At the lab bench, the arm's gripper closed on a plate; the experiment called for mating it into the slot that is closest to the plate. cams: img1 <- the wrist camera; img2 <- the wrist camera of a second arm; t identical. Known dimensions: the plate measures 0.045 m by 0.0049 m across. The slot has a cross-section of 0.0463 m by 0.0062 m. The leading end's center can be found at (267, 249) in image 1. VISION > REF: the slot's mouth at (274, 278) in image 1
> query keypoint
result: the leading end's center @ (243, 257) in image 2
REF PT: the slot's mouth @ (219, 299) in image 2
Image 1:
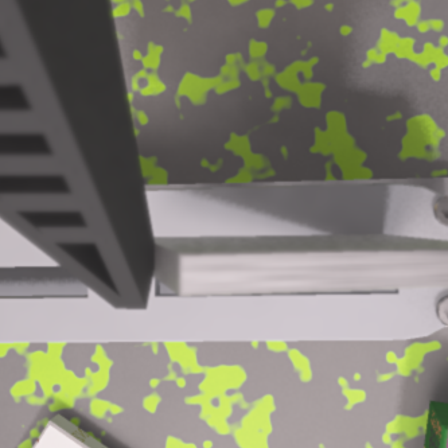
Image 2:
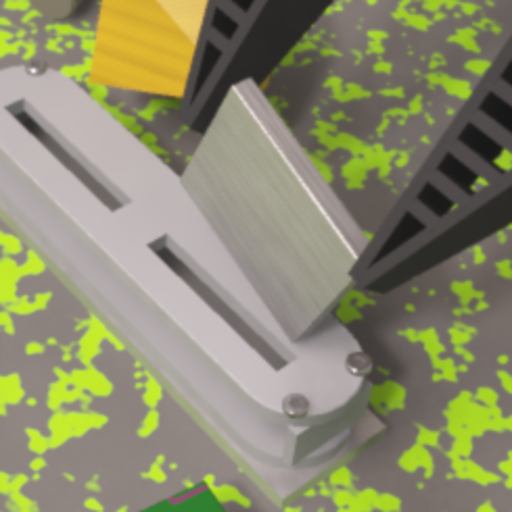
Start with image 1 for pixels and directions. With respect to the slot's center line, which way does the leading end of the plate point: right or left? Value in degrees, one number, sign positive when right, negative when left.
-21
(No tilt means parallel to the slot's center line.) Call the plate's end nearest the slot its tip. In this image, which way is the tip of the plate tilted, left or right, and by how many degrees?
Left, 21 degrees
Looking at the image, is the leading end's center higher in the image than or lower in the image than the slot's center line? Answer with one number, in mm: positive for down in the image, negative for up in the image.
-6
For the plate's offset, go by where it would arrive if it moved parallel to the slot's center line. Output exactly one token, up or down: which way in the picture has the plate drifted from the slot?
up
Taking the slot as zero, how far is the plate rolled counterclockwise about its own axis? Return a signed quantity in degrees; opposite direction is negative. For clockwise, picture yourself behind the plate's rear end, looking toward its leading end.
-1
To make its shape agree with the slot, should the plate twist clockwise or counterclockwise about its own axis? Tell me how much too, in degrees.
counterclockwise, 1°
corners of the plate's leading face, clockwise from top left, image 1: (139, 237), (384, 234), (384, 260), (139, 266)
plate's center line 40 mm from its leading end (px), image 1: (356, 269)
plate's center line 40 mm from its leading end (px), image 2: (303, 173)
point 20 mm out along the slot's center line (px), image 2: (225, 239)
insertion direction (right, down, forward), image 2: [-0.06, 0.68, 0.73]
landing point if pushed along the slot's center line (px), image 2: (239, 286)
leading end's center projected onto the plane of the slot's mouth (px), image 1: (271, 245)
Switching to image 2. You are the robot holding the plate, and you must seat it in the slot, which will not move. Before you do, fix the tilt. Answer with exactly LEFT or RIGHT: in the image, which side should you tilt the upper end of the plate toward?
LEFT
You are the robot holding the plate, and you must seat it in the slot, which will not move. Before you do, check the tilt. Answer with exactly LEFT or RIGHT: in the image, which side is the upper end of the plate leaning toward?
RIGHT
